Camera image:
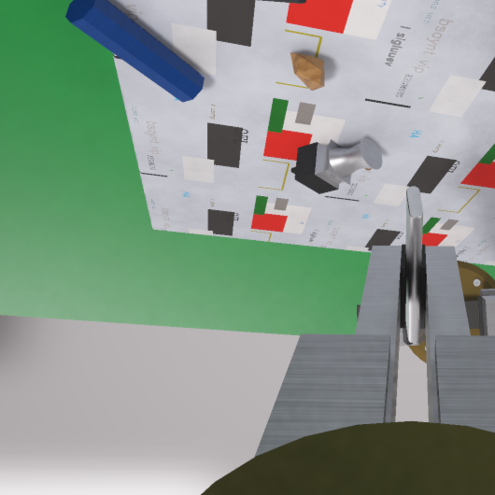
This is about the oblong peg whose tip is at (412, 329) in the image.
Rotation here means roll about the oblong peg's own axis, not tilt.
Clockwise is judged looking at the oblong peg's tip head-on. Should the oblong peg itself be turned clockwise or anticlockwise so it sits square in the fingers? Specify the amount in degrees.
anticlockwise, 7.4°

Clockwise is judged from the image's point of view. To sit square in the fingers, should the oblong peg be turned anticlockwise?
no

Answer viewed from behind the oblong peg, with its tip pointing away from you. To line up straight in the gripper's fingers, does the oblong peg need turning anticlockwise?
no
